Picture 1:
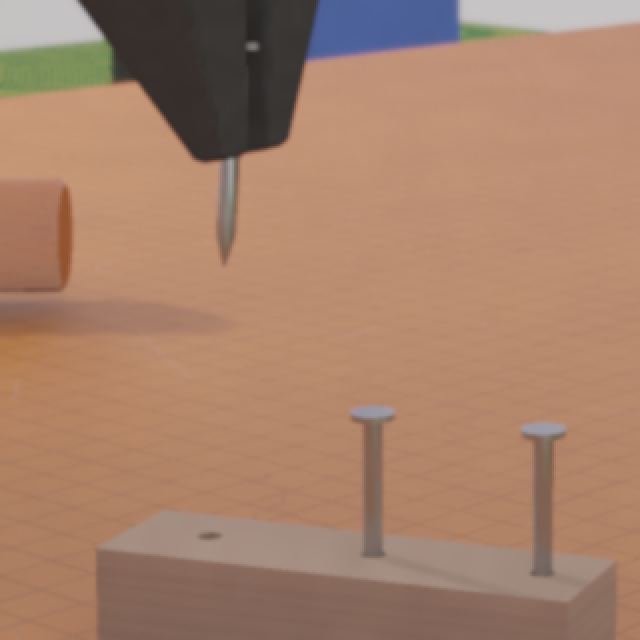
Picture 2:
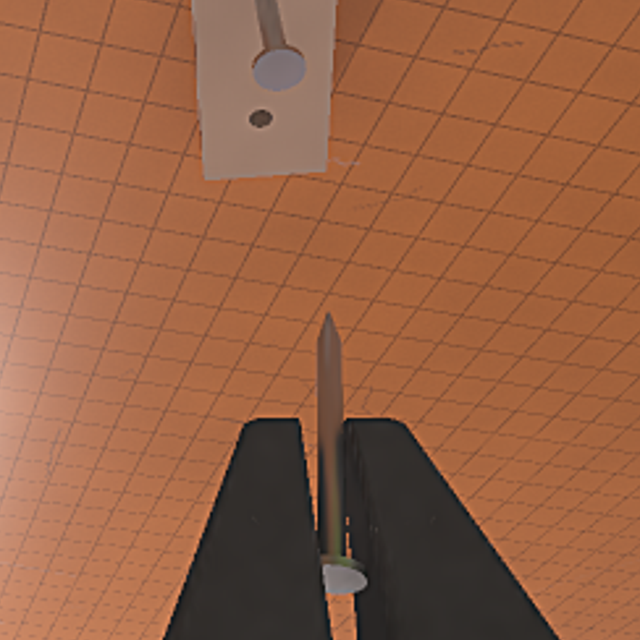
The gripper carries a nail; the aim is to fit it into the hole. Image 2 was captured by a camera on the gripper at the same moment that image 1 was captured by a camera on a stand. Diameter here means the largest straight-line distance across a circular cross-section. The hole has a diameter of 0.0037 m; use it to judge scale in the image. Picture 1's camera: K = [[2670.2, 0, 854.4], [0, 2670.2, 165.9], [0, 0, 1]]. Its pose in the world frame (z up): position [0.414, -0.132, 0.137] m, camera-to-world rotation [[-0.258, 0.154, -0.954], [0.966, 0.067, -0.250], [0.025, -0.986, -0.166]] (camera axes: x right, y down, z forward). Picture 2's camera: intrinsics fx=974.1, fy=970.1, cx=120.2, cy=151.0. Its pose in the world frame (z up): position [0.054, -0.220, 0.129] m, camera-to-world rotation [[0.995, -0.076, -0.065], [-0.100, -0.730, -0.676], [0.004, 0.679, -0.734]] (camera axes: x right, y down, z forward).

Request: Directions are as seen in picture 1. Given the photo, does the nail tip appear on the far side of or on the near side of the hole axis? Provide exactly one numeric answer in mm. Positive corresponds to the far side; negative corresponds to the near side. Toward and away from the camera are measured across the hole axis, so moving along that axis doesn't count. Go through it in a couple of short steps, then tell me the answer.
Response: Picture 1: leading end at [224, 266], hole at [209, 536]
Picture 2: leading end at [328, 312], hole at [260, 118]
Let g be the gap along the axis, d the offset away from picture 1's camera, and s the offset to the right in picture 1
s ≈ 2.7 mm
In picture 1 it looks 38.7 mm out along the axis: 0.95 g + 0.3 d = 38.7
In picture 2 it looks 4.1 mm across the axis (right is positive): -0.93 d - 0.37 s = 4.1
Solving: g = 42.5 mm, d = -5.5 mm
Answer: -5.5
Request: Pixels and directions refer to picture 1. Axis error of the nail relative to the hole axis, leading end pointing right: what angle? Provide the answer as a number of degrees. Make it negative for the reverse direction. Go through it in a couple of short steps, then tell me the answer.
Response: Leading end at [224, 266]
10 mm back along its center line: [228, 197]
If it were straight, that would be at [223, 198]
The difference has a component of 4.9 px right
At about 7.11 px/mm, that's 4.9 / 7.11 = 0.7 mm
Its tail end leans asin(0.7 / 10) = 4° that way, so its leading end points left
Answer: -4
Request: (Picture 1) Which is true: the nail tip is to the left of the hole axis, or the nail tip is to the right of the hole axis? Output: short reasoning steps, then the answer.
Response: Leading end at [224, 266], hole at [209, 536]
Gap along the axis ≈ 42.2 mm
Pushed straight in, it lands at [228, 546]
Its miss has a component of 18.4 px right
Scale that way ≈ 6.93 px/mm
Offset = 18.4 / 6.93 = 2.7 mm
Answer: Right
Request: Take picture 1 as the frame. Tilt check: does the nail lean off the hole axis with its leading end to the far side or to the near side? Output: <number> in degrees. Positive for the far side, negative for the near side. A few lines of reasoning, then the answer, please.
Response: Leading end at [224, 266]
10 mm back along its center line: [228, 197]
If it were straight, that would be at [223, 198]
The difference has a component of 1.6 px to the far side
At about 1.24 px/mm, that's 1.6 / 1.24 = 1.3 mm
Its tail end leans asin(1.3 / 10) = 7° that way, so its leading end points to the near side
Answer: -7
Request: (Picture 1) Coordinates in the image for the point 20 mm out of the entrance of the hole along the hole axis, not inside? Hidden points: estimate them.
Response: [207, 405]
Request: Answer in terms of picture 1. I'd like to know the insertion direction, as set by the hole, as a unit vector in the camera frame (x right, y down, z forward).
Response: [-0.03, 0.99, 0.17]
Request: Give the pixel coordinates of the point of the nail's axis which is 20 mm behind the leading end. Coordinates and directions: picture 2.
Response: [331, 462]
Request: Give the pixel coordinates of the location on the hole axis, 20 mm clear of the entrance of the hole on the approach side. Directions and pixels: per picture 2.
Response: [276, 210]
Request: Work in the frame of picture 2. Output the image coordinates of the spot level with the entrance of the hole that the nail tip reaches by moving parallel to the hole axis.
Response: [284, 92]
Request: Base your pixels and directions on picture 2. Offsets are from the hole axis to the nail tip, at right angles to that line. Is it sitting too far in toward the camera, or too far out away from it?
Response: Too far in toward the camera
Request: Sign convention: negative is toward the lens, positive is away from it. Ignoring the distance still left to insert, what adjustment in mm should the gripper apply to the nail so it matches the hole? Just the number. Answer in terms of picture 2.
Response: 4.4
